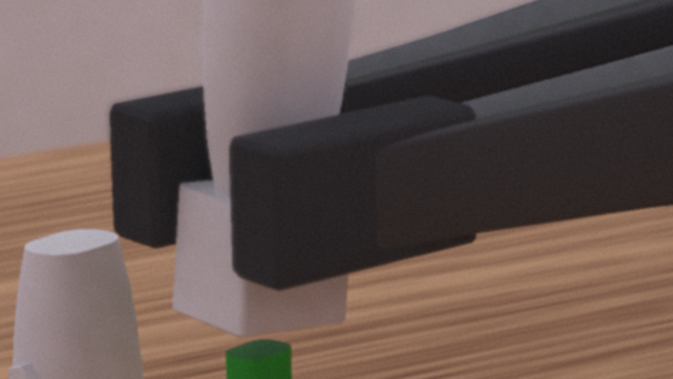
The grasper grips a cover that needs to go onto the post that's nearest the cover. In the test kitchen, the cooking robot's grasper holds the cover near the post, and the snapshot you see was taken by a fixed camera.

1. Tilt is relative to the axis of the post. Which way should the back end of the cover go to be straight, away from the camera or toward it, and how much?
Toward the camera, 2 degrees.

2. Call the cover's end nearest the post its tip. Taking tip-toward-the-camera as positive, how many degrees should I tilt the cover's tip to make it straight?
-2 degrees

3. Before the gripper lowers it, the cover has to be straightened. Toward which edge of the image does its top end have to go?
Left
